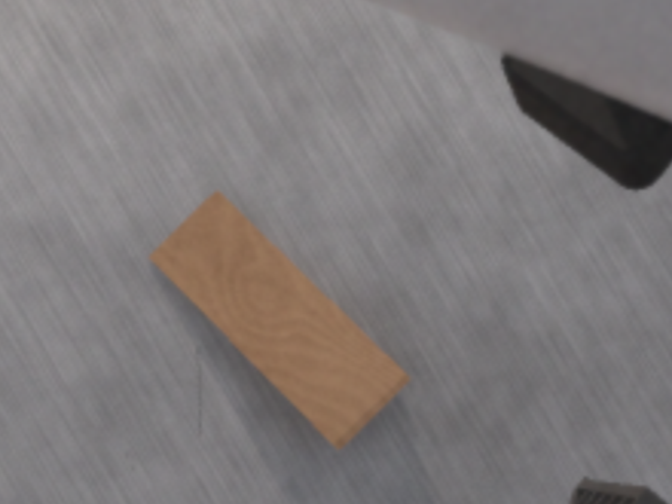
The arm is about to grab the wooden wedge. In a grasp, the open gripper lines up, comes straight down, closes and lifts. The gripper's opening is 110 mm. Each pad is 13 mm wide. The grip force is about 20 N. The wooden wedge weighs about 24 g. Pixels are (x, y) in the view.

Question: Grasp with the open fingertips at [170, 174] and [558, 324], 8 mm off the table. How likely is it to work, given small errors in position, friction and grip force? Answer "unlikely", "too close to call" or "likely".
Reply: unlikely
